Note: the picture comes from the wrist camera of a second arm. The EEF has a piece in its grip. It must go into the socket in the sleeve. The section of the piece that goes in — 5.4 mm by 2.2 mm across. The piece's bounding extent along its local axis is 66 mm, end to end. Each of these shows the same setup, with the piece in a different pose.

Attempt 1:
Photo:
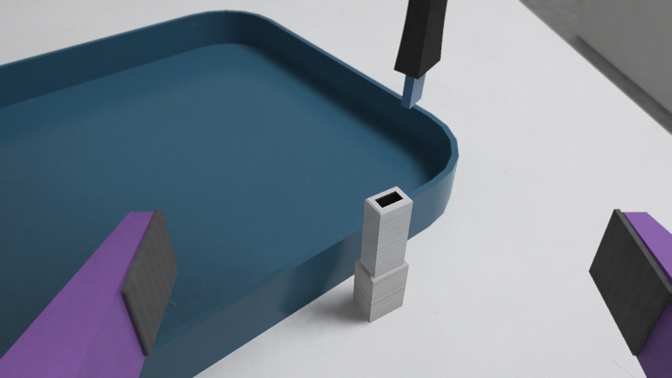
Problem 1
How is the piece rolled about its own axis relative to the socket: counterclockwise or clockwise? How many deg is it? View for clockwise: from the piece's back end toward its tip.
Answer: Counterclockwise, 23 deg

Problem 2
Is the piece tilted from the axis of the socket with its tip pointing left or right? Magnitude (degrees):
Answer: Left, 2 deg

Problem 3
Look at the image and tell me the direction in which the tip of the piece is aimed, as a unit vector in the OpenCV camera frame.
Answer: [-0.05, 0.72, 0.69]

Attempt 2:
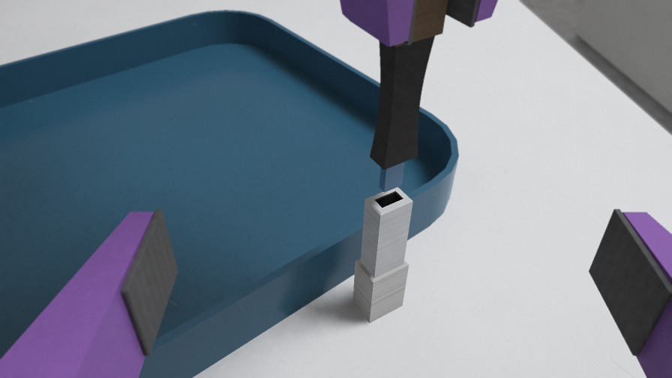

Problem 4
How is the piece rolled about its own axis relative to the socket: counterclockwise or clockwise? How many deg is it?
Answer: 0 deg

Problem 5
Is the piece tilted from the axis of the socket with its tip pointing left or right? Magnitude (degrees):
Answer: 0 deg

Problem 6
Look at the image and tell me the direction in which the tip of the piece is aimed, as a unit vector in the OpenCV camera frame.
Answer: [-0.02, 0.75, 0.66]

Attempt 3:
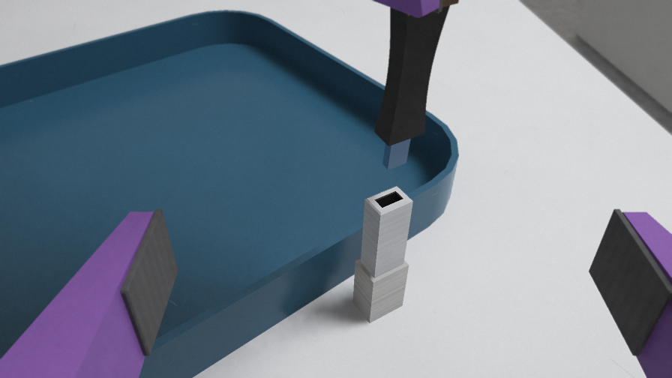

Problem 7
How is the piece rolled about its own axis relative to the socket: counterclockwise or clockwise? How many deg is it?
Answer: Clockwise, 1 deg

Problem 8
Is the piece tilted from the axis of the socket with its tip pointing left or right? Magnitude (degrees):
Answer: Left, 2 deg

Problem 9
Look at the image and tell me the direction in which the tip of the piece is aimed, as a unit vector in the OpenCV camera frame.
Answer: [-0.05, 0.72, 0.69]

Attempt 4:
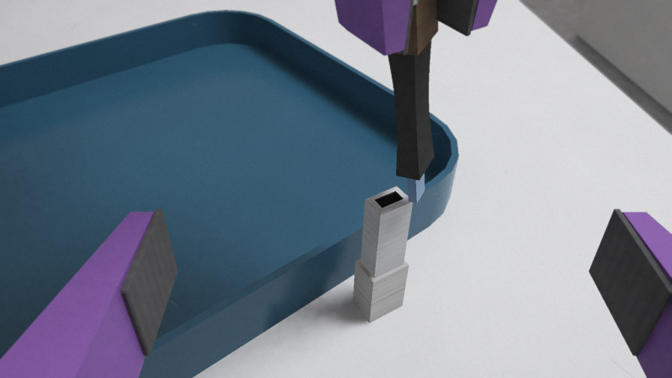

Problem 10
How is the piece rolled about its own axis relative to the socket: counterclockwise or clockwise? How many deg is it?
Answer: Counterclockwise, 30 deg

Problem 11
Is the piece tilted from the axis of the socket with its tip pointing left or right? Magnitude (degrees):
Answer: Right, 9 deg

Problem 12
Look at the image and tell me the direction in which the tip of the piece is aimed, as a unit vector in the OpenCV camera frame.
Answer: [0.13, 0.78, 0.62]

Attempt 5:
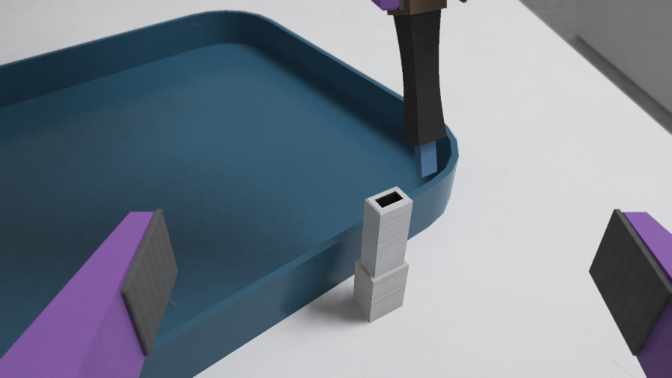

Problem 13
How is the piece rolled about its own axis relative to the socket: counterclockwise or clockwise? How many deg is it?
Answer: Counterclockwise, 5 deg

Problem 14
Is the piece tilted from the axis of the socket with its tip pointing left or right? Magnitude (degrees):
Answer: Right, 11 deg

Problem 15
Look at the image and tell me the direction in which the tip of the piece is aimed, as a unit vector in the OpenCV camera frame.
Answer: [0.12, 0.92, 0.37]

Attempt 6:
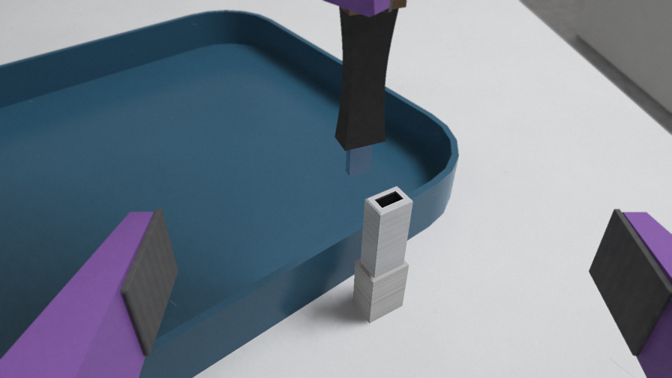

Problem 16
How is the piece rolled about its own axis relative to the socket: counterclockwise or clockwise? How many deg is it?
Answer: Clockwise, 9 deg

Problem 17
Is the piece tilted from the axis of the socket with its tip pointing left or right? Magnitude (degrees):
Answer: Left, 1 deg

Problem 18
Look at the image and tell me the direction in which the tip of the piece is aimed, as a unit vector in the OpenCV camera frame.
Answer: [-0.03, 0.76, 0.65]

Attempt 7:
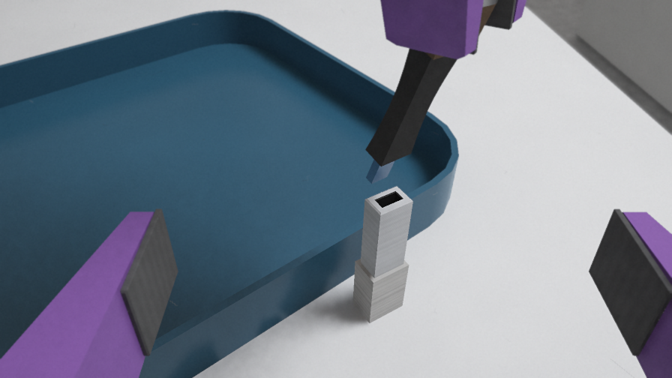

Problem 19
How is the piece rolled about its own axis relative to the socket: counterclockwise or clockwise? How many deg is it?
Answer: Counterclockwise, 7 deg

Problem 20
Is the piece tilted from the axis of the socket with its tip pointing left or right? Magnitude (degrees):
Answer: Left, 14 deg

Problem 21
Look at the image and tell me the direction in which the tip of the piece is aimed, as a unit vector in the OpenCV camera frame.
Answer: [-0.25, 0.63, 0.74]

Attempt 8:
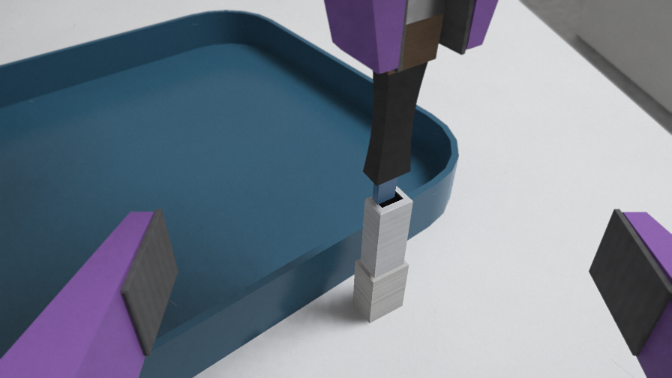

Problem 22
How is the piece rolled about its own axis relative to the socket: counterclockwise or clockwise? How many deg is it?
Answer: 0 deg

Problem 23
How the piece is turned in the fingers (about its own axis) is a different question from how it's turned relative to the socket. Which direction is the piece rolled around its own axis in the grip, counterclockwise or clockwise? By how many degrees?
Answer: 0 deg

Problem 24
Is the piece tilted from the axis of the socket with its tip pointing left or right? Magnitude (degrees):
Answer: Left, 1 deg

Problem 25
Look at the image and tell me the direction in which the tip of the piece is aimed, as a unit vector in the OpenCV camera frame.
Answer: [-0.02, 0.70, 0.71]
